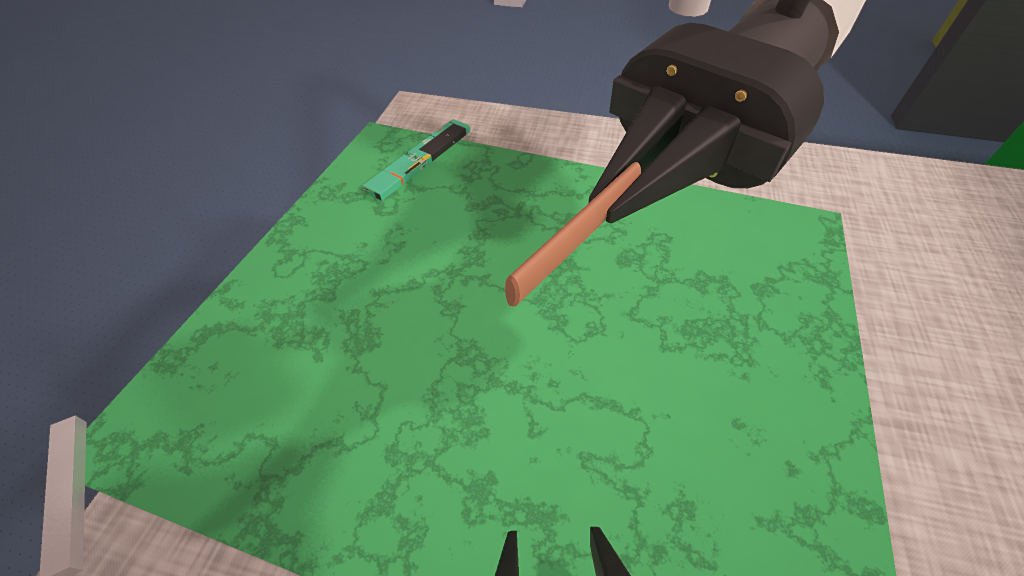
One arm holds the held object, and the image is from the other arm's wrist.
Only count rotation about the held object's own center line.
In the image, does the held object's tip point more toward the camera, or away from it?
Toward

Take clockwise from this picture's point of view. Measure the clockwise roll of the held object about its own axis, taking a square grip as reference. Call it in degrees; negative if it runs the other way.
6
